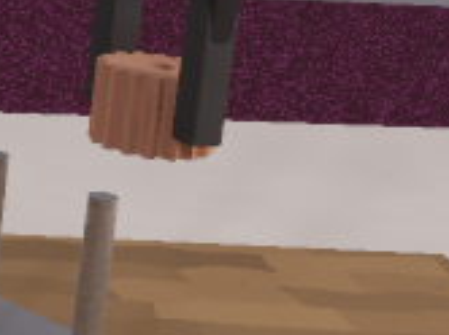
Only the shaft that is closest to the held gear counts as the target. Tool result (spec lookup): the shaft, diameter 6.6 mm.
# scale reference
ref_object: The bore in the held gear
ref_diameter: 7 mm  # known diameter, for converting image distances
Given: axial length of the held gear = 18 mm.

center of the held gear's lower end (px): (149, 144)
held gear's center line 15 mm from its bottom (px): (157, 78)
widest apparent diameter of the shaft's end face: 31 px
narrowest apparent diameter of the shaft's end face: 8 px

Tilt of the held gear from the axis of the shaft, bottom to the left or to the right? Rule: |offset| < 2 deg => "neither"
neither
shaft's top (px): (103, 195)
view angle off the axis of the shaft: 75 deg
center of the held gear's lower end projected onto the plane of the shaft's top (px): (143, 191)
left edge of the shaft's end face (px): (88, 193)

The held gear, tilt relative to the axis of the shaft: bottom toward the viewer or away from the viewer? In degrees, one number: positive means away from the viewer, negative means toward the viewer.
0

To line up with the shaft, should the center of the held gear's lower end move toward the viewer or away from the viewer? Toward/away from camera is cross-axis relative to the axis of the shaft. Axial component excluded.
toward
